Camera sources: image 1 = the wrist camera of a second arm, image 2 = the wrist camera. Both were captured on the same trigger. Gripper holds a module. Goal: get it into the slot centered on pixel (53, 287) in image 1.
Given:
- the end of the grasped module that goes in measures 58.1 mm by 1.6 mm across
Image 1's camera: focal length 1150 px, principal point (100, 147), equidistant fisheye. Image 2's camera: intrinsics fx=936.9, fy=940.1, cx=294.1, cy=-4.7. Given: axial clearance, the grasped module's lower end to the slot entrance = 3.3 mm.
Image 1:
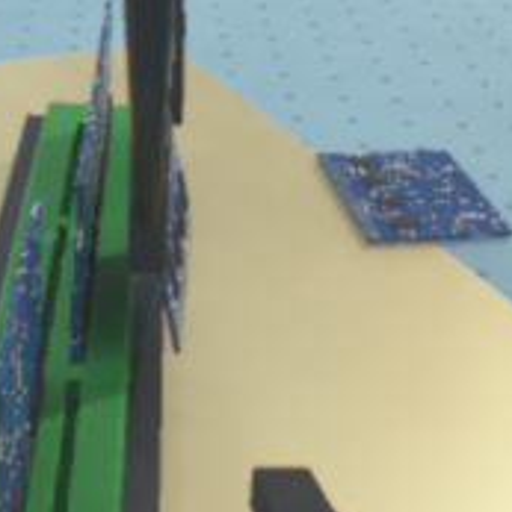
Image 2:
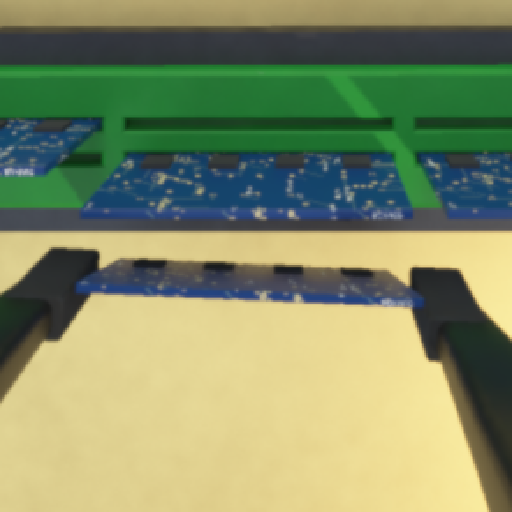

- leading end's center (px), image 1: (184, 284)
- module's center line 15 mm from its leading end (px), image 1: (173, 228)
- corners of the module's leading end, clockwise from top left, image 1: (186, 229), (192, 228), (181, 351), (174, 352)
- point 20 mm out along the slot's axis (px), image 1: (53, 213)
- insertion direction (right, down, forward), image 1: [-0.03, 0.90, 0.44]
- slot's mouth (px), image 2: (258, 124)
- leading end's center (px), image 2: (254, 267)
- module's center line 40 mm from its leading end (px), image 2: (251, 289)
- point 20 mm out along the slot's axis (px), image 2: (253, 143)
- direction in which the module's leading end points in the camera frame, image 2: [-0.03, 0.19, 0.98]
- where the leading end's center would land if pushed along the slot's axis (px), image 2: (254, 262)
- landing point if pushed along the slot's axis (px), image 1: (183, 296)
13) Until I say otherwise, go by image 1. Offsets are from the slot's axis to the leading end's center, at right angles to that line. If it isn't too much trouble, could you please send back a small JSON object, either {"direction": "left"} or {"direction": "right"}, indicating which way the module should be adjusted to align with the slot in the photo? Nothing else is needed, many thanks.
{"direction": "left"}
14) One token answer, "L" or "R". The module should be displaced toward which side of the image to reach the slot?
L
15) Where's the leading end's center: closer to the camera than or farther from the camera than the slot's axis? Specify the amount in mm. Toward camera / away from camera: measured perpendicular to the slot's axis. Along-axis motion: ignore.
closer, 2 mm
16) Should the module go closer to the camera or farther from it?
Farther
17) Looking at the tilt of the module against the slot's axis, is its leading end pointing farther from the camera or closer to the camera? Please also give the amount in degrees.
closer, 3°
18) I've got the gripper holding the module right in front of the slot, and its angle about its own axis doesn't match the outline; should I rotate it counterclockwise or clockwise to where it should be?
Rotate it 3° counterclockwise.
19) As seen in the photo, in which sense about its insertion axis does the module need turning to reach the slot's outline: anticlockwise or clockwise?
anticlockwise
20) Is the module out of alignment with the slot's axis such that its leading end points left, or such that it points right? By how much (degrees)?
right, 13°
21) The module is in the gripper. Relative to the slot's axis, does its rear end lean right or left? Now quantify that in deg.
left, 13°
